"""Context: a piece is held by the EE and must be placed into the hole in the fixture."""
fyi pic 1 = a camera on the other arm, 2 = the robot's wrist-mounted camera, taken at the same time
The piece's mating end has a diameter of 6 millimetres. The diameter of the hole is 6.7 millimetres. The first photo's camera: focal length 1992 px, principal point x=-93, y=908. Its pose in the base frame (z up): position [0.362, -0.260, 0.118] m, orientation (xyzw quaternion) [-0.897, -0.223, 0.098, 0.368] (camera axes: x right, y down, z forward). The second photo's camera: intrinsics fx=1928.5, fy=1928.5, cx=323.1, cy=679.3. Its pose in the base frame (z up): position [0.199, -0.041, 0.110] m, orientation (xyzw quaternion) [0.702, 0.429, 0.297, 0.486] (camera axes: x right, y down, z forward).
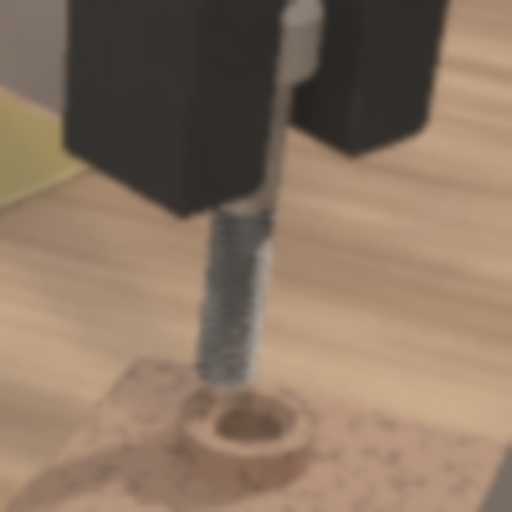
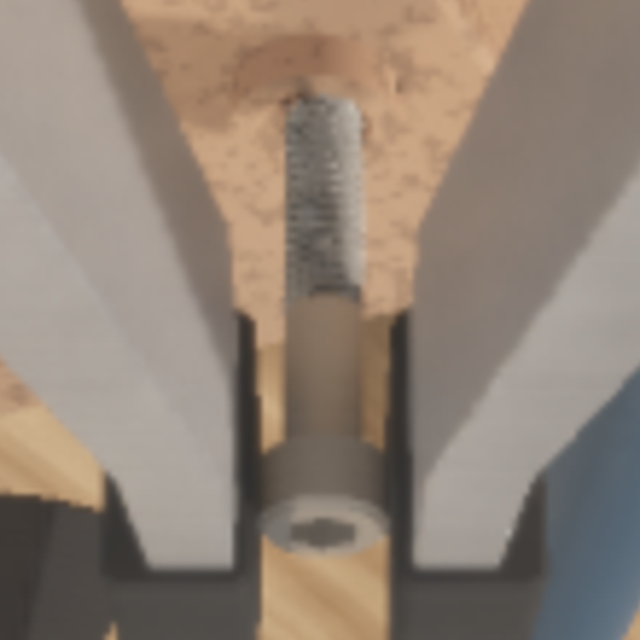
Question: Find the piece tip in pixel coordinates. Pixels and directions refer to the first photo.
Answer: x=225, y=374
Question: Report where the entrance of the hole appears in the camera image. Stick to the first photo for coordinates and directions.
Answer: x=248, y=417
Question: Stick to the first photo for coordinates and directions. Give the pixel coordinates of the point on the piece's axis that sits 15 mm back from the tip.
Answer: x=242, y=225
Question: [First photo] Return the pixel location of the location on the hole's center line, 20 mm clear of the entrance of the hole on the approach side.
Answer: x=273, y=216
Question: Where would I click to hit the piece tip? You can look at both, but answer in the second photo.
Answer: x=324, y=116
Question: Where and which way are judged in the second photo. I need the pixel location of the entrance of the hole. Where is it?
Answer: x=313, y=129
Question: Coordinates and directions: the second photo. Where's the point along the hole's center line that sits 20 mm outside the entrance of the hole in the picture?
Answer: x=313, y=352
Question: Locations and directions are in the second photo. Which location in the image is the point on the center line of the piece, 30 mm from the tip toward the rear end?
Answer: x=323, y=470
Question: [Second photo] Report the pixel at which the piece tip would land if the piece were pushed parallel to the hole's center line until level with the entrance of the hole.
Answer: x=324, y=93
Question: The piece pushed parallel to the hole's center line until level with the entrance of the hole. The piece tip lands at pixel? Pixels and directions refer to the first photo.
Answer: x=223, y=394
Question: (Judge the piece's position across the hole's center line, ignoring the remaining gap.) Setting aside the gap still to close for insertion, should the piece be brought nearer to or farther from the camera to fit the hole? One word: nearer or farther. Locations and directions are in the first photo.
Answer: nearer
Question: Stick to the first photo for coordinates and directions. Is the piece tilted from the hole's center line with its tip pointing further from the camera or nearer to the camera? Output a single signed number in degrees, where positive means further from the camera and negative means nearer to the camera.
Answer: 0
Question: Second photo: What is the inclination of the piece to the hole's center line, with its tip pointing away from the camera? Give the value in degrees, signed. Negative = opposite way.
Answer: 0
